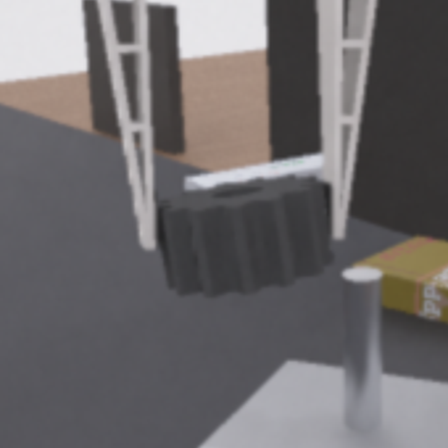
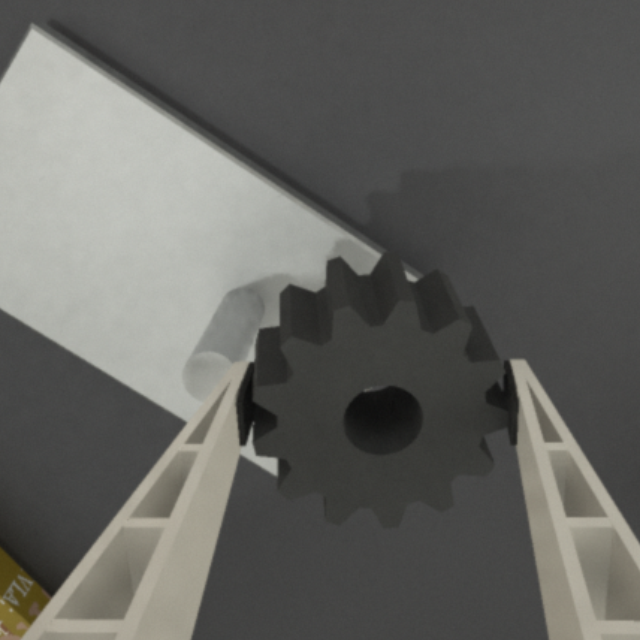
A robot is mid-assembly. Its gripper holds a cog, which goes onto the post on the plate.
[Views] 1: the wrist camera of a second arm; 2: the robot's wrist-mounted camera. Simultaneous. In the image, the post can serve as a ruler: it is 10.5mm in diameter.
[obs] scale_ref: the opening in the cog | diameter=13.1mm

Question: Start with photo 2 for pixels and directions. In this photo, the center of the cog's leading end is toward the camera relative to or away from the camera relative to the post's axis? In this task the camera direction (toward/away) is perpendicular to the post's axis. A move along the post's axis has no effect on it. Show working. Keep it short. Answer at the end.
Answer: Photo 2: leading end at (370, 360), post at (209, 377)
Photo 1: leading end at (250, 273), post at (362, 274)
Let g be the gap along the axis, d the offset away from photo 2's camera, and s the offset to the right in photo 2
s ≈ 28.3 mm
In photo 2 it looks -14.8 mm out along the axis: 0.41 g + 0.9 d - 0.18 s = -14.8
In photo 1 it looks 0.3 mm out along the axis: 0.94 g + 0.33 d = 0.3
Solving: g = 4.9 mm, d = -13.0 mm
Answer: Toward
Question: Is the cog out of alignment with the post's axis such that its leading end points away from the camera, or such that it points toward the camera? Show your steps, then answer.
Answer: Leading end at (370, 360)
20 mm back along its center line: (382, 416)
If it were straight, that would be at (370, 403)
The difference has a component of 10.2 px away from the camera
At about 5.72 px/mm, that's 10.2 / 5.72 = 1.8 mm
Its rear end leans asin(1.8 / 20) = 5° that way, so its leading end points toward the camera
Answer: Toward
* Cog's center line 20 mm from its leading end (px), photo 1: (238, 196)
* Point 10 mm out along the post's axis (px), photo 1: (362, 238)
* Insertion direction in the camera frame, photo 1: [0.03, 0.95, 0.32]
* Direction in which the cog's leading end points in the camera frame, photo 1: [0.15, 0.96, 0.22]
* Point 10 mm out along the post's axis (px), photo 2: (199, 398)
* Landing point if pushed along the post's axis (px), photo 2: (370, 350)
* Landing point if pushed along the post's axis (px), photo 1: (251, 291)
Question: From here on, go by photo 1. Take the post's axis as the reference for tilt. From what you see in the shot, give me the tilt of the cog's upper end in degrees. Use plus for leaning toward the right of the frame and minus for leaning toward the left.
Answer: -7°
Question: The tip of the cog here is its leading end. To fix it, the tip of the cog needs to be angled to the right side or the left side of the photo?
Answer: It needs to be angled to the left side.
